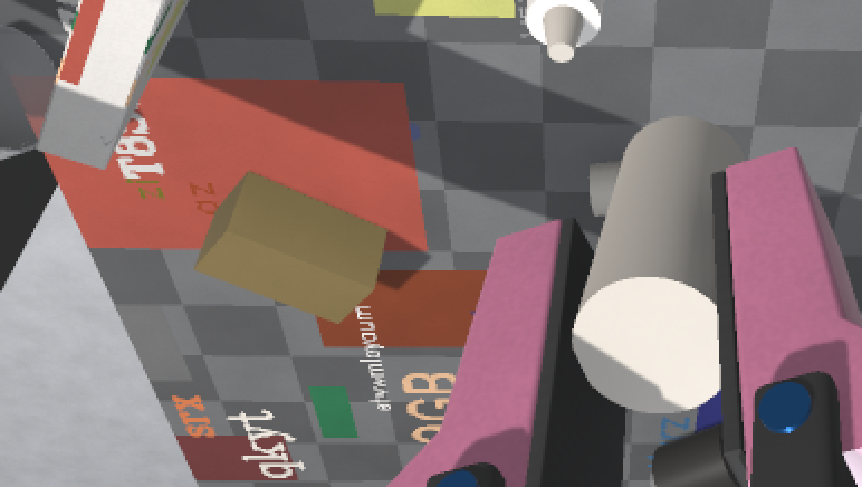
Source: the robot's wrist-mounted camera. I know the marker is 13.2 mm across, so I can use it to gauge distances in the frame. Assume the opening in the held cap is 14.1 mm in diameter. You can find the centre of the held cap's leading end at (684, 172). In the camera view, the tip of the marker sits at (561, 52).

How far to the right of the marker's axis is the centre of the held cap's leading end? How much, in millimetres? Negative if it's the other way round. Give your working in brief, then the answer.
Leading end at (684, 172), marker at (561, 52)
Gap along the axis ≈ 25.0 mm
Pushed straight on, it lands at (678, 46)
Its miss has a component of 117.6 px to the right
Scale that way ≈ 6.51 px/mm
Offset = 117.6 / 6.51 = 18.1 mm
Answer: 18.1
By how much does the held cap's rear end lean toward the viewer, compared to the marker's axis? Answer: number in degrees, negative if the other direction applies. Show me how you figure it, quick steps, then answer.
If it were straight, the held cap would be seen about 50° from end-on
It's seen about 30° from end-on
Its rear end leans 50 - 30 = 20° toward the viewer, so its leading end points away from the viewer
Answer: 20
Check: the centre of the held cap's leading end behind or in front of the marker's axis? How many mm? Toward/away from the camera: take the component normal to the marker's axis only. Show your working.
Leading end at (684, 172), marker at (561, 52)
Gap along the axis ≈ 25.0 mm
Pushed straight on, it lands at (678, 46)
Its miss has a component of 8.1 px toward the viewer
Scale that way ≈ 4.76 px/mm
Offset = 8.1 / 4.76 = 1.7 mm
Answer: 1.7 mm in front
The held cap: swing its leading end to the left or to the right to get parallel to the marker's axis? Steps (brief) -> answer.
Leading end at (684, 172)
30 mm back along its center line: (659, 309)
If it were straight, that would be at (693, 375)
The difference has a component of 37.3 px to the left
At about 8.93 px/mm, that's 37.3 / 8.93 = 4.2 mm
Its rear end leans asin(4.2 / 30) = 8° that way, so its leading end points to the right
Answer: left
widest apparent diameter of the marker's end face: 26 px
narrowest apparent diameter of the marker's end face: 19 px
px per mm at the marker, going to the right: 6.5
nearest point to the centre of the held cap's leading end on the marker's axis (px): (551, 179)
